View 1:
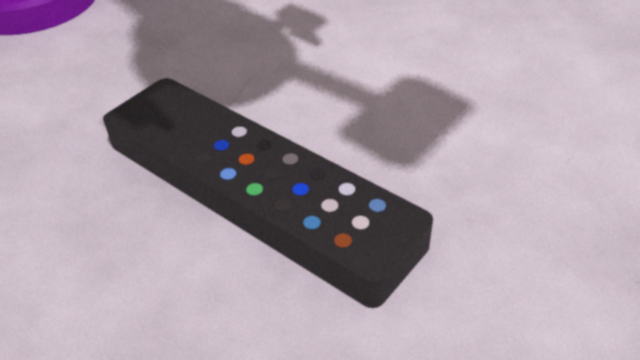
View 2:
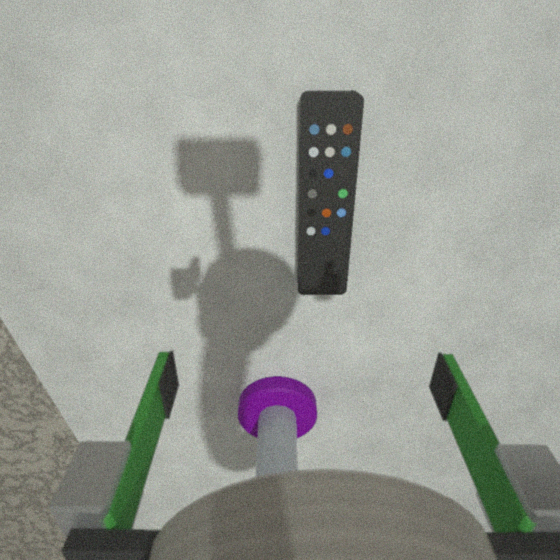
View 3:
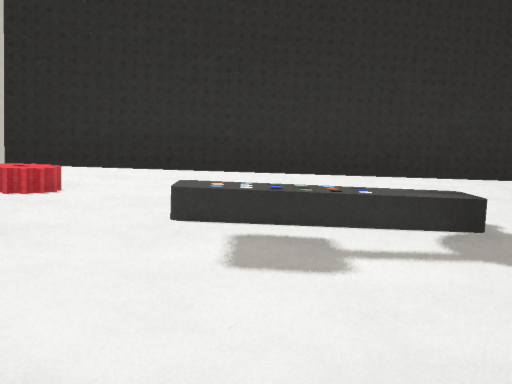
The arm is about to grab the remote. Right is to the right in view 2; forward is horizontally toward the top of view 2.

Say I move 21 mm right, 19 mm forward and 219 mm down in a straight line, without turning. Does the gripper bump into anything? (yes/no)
yes
